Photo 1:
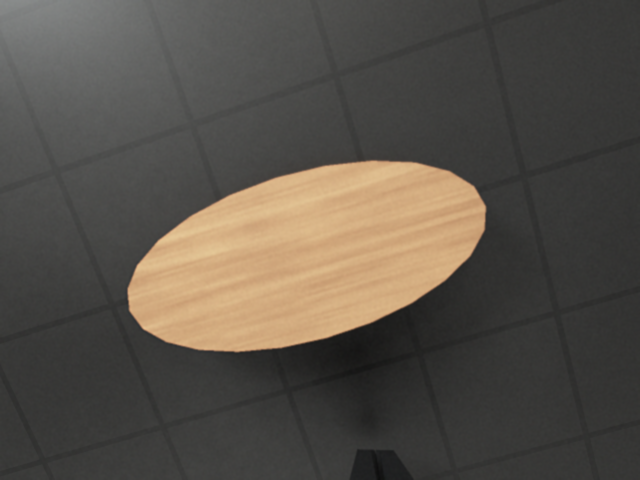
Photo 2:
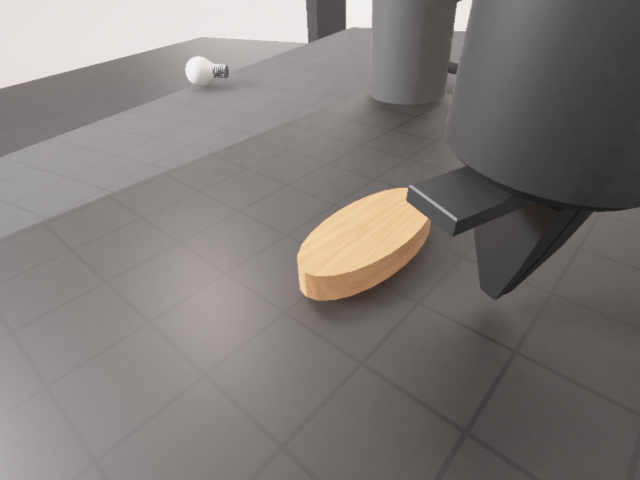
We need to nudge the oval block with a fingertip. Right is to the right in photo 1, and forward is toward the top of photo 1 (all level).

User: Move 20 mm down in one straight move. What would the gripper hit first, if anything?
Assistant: The table
